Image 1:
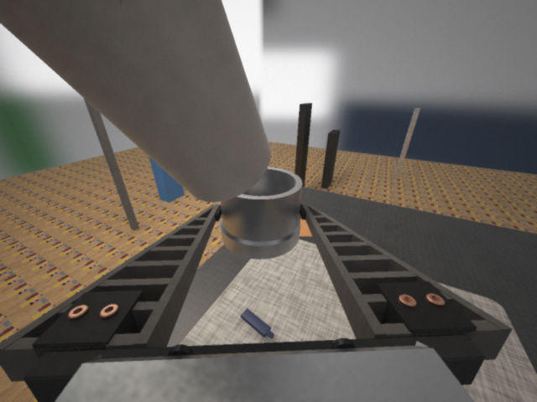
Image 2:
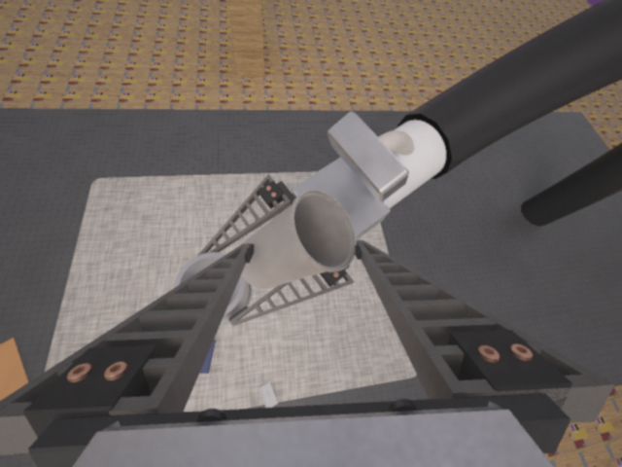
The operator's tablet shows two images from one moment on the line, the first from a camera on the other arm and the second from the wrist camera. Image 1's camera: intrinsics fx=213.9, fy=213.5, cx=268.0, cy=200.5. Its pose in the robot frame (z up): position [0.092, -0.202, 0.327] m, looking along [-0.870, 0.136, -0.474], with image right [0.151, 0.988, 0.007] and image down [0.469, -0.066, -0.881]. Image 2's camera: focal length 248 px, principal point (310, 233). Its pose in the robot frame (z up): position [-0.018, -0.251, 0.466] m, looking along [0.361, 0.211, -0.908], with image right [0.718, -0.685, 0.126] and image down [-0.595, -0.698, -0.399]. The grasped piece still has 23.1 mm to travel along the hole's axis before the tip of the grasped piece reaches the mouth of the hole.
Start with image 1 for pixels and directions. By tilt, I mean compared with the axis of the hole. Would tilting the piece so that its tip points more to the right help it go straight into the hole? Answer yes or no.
no
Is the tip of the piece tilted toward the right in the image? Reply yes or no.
yes
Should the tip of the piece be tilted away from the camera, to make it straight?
No
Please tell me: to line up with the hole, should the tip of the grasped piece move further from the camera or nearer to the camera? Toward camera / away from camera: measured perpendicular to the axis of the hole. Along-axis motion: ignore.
Further
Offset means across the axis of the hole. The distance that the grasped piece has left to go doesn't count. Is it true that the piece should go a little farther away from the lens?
Yes
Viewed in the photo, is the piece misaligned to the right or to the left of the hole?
Left
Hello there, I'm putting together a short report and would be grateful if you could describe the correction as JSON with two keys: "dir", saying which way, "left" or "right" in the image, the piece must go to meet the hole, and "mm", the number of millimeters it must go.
{"dir": "right", "mm": 16.1}
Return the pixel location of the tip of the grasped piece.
(226, 163)
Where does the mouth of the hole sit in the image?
(260, 180)
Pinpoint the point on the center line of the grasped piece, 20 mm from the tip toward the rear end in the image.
(199, 121)
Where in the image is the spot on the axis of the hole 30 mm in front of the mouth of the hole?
(260, 129)
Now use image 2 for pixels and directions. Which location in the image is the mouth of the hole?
(209, 284)
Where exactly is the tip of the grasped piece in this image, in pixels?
(262, 261)
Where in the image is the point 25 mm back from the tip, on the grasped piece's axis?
(282, 251)
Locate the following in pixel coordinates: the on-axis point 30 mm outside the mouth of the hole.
(197, 274)
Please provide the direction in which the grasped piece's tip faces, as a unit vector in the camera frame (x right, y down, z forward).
[-0.64, 0.34, 0.69]
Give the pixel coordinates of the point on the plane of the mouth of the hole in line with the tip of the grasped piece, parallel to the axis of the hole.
(264, 270)
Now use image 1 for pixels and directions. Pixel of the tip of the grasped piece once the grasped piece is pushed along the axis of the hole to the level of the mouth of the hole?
(230, 212)
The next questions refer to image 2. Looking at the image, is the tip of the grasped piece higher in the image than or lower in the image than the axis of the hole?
Higher
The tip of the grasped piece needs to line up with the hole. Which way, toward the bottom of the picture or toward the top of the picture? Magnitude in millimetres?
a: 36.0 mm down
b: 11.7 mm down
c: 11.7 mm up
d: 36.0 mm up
b
